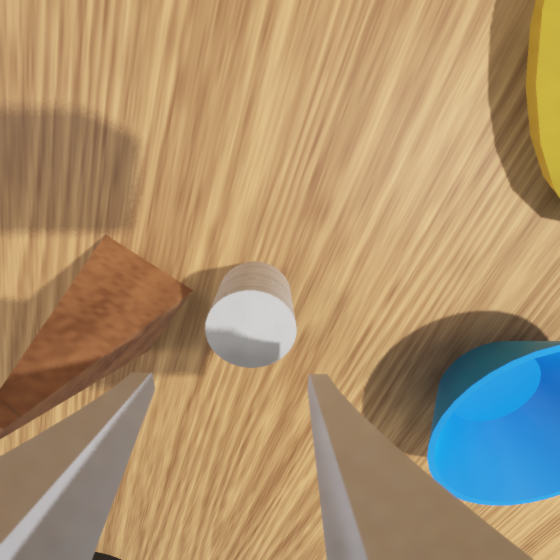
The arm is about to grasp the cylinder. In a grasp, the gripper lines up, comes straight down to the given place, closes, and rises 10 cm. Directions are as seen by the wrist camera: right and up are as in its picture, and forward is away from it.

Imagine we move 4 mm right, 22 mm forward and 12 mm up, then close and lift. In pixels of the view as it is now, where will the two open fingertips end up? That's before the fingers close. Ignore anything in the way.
(188, 329) and (311, 331)

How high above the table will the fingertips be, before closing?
27 mm

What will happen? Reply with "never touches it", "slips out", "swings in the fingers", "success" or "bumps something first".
success

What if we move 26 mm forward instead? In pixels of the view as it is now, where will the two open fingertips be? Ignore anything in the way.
(183, 356) and (301, 358)

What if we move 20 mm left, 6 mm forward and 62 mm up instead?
(101, 187) and (247, 193)

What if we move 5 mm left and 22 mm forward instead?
(167, 359) and (290, 360)

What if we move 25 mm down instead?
(153, 460) and (308, 458)
